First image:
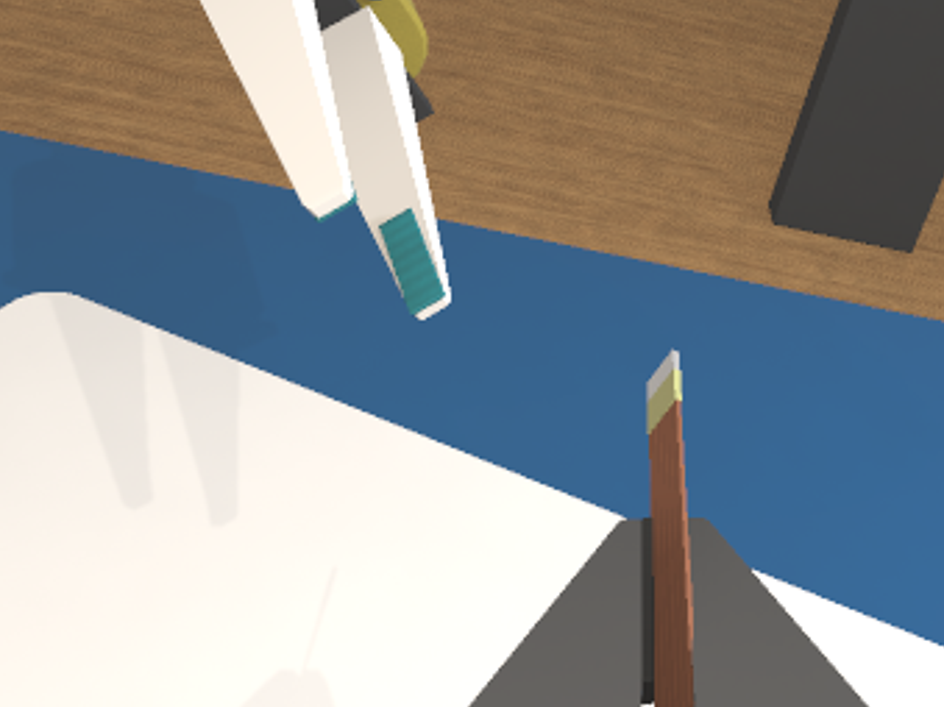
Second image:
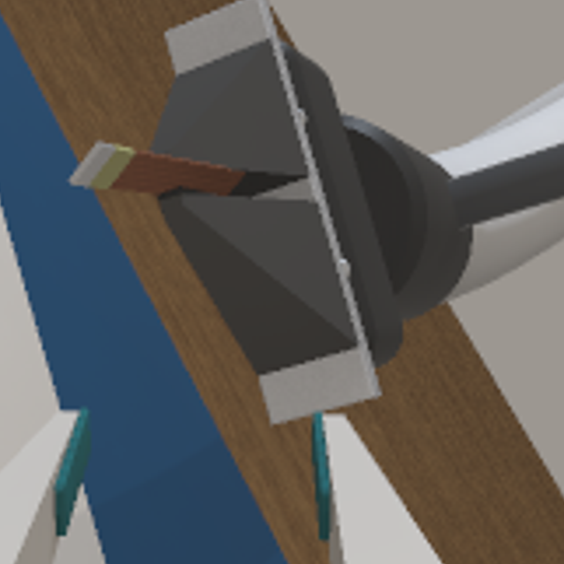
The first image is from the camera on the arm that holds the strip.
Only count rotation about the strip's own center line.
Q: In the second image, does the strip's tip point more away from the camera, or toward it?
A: Toward
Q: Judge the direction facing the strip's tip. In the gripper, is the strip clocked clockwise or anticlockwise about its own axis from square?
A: Anticlockwise
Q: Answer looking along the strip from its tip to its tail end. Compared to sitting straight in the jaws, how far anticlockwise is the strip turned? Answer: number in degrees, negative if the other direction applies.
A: +30
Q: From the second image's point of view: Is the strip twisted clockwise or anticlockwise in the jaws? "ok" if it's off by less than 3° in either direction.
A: Anticlockwise
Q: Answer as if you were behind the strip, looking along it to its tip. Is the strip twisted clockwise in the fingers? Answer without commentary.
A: Yes
